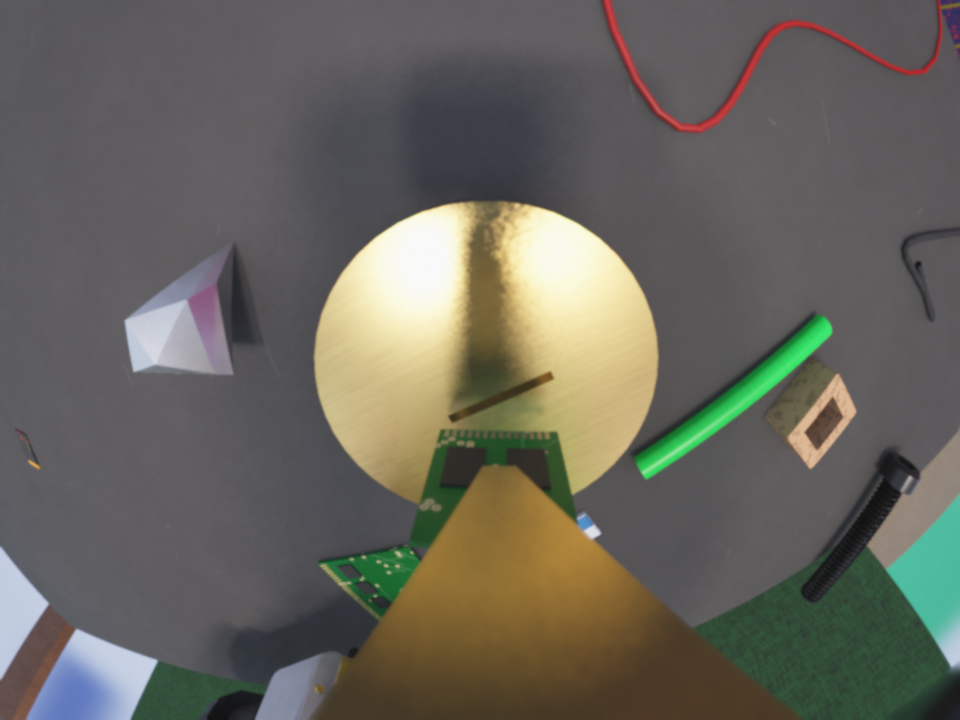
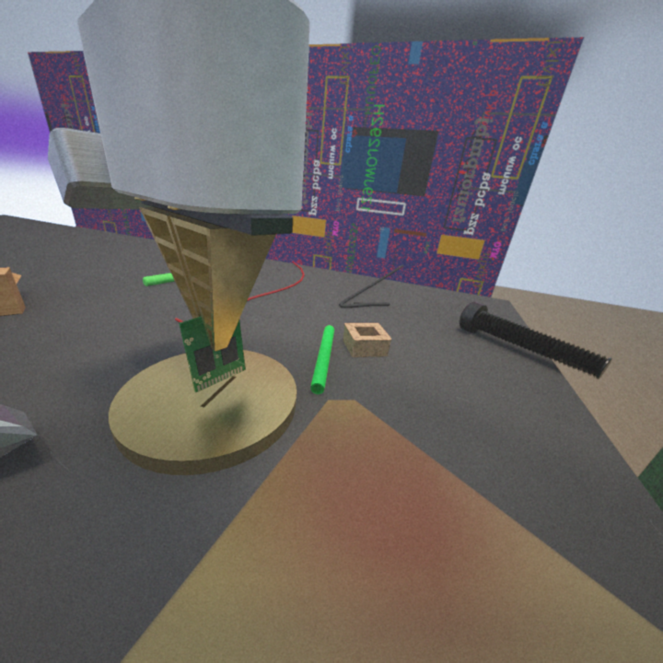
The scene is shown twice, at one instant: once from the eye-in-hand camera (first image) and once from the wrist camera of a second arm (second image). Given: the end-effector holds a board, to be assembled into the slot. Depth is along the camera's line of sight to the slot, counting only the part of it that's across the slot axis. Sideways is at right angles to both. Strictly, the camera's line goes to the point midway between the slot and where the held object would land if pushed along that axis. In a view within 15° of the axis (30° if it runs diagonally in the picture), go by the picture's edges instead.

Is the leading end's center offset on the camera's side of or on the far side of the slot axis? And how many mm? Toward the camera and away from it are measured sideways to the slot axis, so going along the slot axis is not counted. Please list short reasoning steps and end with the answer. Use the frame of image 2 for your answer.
Image 2: leading end at [221, 380], slot at [219, 390]
Image 1: leading end at [499, 432], slot at [500, 398]
Let g be the gap along the axis, d the offset away from image 2's camera, and s the offset to the right in image 2
s ≈ 1.6 mm
In image 2 it looks 5.5 mm out along the axis: 0.8 g + 0.6 d = 5.5
In image 1 it looks 9.2 mm out along the axis: 0.47 g - 0.74 d + 0.48 s = 9.2
Solving: g = 10.4 mm, d = -4.8 mm
Answer: camera's side, 4.8 mm
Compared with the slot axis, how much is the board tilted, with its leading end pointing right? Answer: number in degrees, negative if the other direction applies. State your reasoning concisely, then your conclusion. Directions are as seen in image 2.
Leading end at [221, 380]
10 mm back along its center line: [219, 365]
If it were straight, that would be at [220, 365]
The difference has a component of 1.3 px left
At about 1.92 px/mm, that's 1.3 / 1.92 = 0.7 mm
Its rear end leans asin(0.7 / 10) = 4° that way, so its leading end points right
Answer: +4
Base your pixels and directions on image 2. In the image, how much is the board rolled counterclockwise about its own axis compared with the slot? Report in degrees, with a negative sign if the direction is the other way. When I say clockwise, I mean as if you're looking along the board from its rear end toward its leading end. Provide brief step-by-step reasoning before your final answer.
Across its leading end, its midline runs from [195, 392] to [245, 369]
Matched to the slot, that would run from [204, 396] to [236, 366]
So it's rolled about 26° clockwise
Answer: -26
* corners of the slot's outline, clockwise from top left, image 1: [447, 415], [550, 370], [554, 379], [452, 423]
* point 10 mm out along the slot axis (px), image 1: [502, 416]
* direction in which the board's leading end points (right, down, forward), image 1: [0.06, -0.35, 0.94]
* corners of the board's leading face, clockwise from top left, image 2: [194, 391], [244, 369], [246, 370], [195, 393]
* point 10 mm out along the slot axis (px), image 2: [218, 376]
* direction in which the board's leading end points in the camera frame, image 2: [-0.02, 0.89, 0.46]
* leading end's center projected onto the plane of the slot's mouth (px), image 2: [222, 394]
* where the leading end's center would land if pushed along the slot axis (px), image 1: [497, 413]
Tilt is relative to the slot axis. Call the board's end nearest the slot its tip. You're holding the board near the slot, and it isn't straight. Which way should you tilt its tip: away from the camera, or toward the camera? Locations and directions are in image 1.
toward
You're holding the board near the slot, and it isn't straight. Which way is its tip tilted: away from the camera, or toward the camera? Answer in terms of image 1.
away
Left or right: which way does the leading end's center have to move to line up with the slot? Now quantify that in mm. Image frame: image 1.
right, 1.2 mm
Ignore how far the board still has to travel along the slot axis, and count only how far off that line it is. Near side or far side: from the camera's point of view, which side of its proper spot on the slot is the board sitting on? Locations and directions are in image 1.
Far side
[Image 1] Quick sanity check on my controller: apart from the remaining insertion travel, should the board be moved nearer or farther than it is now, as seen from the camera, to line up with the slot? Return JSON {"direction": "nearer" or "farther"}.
{"direction": "nearer"}
